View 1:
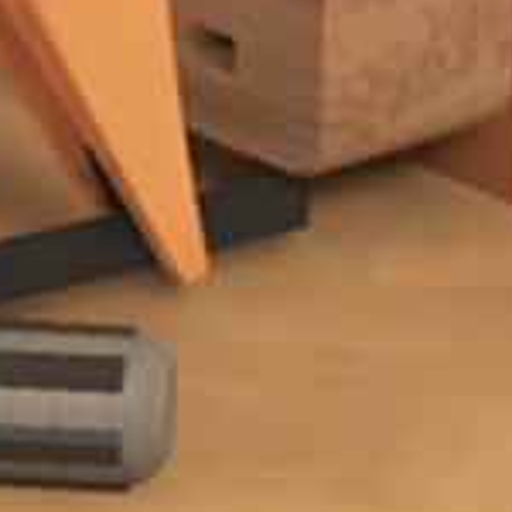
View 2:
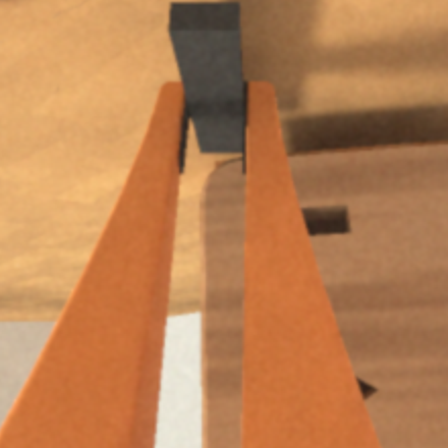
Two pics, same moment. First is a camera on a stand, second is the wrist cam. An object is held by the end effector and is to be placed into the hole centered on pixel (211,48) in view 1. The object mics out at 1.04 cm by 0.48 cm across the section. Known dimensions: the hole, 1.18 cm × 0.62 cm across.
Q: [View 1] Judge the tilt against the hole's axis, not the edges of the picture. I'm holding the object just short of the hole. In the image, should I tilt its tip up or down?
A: Up
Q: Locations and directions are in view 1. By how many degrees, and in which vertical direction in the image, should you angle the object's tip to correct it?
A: 3° up
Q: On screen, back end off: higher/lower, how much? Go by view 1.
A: Higher, 3°
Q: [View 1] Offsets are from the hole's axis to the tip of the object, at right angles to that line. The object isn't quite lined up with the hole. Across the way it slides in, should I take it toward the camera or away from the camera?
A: away
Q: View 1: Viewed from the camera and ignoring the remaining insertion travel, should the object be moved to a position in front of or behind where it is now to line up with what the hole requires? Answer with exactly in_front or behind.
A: behind
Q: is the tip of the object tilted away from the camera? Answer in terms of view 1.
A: no
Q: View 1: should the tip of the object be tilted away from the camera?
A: yes
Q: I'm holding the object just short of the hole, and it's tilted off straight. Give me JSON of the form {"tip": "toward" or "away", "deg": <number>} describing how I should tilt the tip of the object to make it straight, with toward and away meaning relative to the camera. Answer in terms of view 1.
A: {"tip": "away", "deg": 5}
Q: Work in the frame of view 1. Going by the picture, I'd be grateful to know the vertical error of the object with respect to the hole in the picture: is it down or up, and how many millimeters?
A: Down, 26 mm
